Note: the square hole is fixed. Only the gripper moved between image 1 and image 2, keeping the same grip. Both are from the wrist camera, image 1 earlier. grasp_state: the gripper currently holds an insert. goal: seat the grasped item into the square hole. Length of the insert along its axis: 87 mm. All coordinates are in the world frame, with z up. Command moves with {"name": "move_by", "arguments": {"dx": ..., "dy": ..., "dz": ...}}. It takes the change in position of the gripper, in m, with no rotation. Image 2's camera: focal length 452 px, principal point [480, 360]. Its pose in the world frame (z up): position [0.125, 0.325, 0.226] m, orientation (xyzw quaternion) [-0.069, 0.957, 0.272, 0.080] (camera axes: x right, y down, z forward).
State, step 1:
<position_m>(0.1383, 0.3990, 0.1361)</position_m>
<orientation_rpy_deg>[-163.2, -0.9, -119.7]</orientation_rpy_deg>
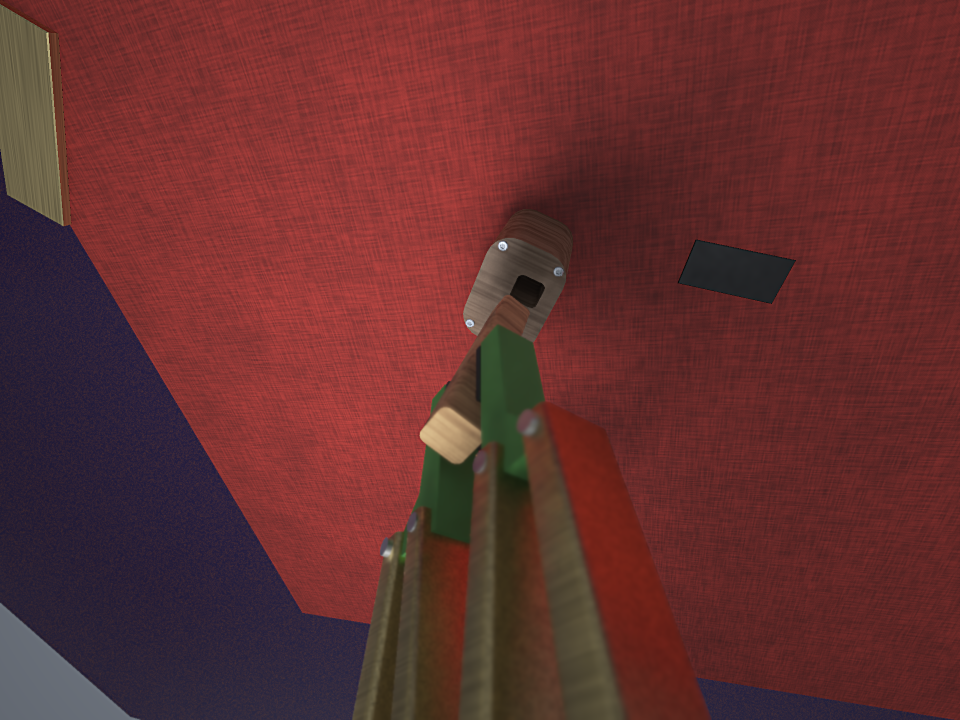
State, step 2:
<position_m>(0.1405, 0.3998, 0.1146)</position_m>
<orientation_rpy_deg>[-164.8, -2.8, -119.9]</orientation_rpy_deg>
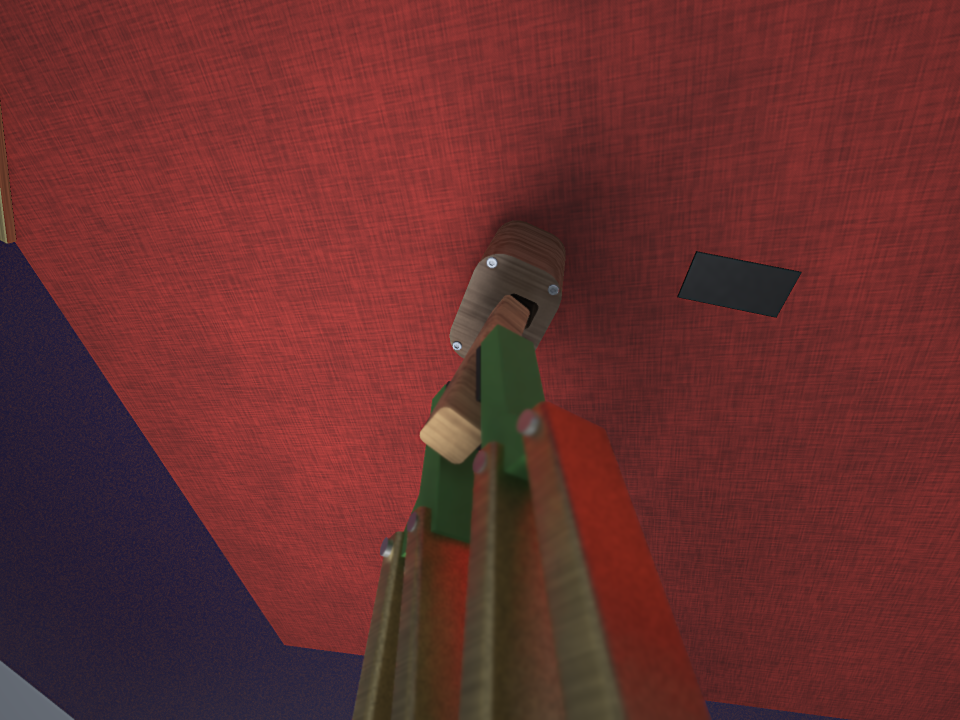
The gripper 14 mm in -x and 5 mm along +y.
{"name": "move_by", "arguments": {"dx": -0.0140, "dy": 0.0050, "dz": 0.0000}}
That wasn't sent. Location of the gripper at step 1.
(0.1383, 0.3990, 0.1361)
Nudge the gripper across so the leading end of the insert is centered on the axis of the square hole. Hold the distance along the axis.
{"name": "move_by", "arguments": {"dx": -0.0032, "dy": 0.0011, "dz": 0.0000}}
